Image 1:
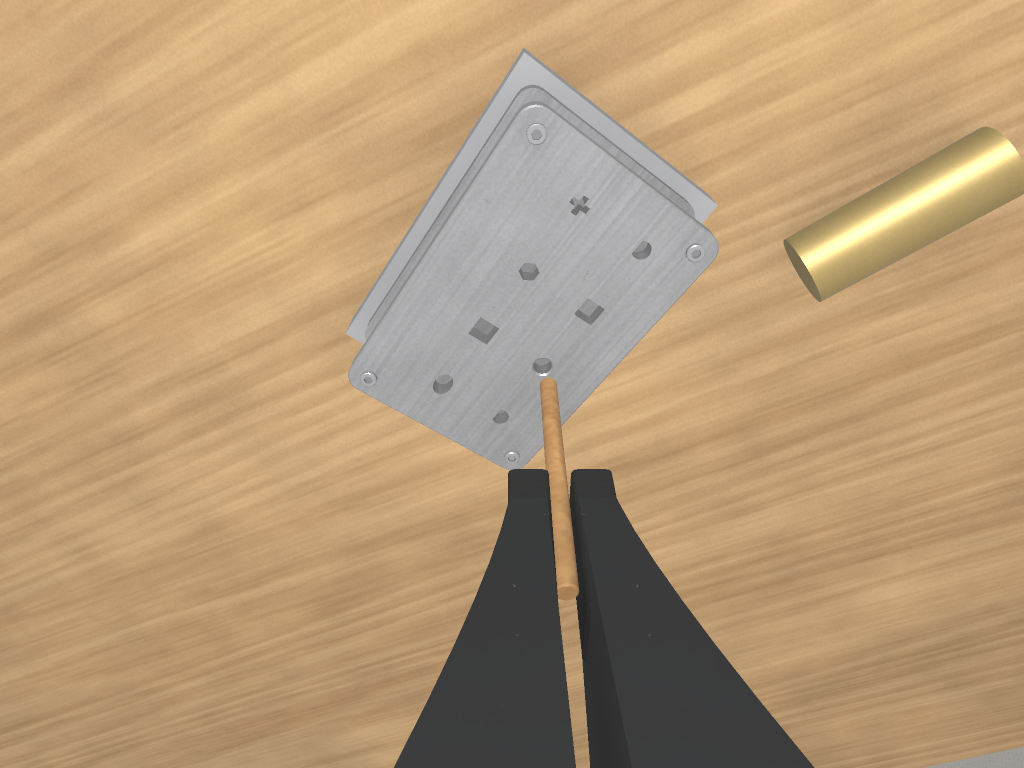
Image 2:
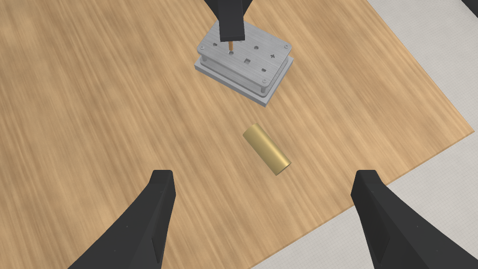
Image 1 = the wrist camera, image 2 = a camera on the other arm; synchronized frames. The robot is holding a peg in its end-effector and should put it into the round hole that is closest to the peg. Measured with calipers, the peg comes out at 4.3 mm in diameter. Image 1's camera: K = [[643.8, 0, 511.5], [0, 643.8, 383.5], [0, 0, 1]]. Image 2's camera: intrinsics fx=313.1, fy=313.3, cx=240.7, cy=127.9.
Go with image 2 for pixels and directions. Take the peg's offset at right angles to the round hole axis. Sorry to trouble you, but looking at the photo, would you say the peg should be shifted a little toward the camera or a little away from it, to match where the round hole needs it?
away

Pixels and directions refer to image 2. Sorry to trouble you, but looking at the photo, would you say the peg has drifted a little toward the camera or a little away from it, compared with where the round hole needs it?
toward
